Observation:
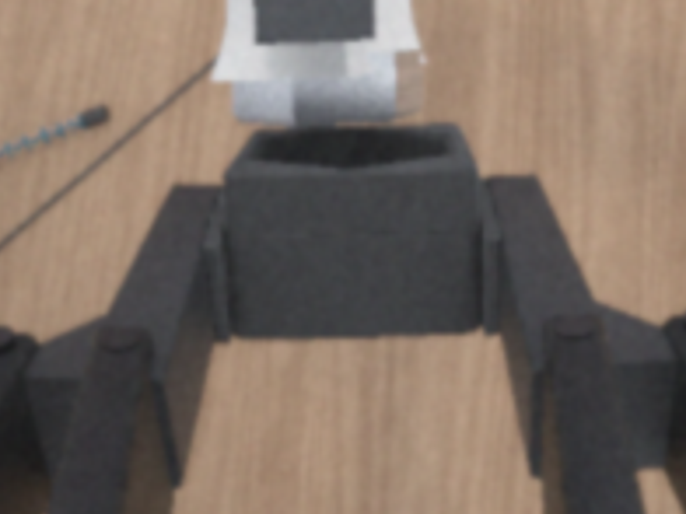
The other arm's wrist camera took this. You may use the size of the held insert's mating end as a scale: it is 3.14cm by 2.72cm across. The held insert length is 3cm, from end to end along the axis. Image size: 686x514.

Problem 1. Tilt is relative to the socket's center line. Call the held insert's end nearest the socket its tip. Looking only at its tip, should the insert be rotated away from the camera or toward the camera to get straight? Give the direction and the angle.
Away from the camera, 4°
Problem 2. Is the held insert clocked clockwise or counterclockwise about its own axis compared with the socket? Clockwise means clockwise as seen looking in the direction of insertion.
clockwise
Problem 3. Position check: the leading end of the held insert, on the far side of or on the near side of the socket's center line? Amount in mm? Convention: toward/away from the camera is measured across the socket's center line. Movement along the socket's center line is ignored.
Hard to tell from this view: somewhere between 1.0 mm to the near side and 12.0 mm to the far side. I'd look again from closer, or from another side.
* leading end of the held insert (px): (330, 117)
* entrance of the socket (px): (353, 146)
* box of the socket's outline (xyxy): [254, 128, 450, 167]
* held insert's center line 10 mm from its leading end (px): (327, 55)
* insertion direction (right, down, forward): [0.01, 0.99, 0.11]
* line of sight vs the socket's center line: 80°
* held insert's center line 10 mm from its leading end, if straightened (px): (328, 56)
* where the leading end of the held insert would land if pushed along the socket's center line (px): (331, 137)
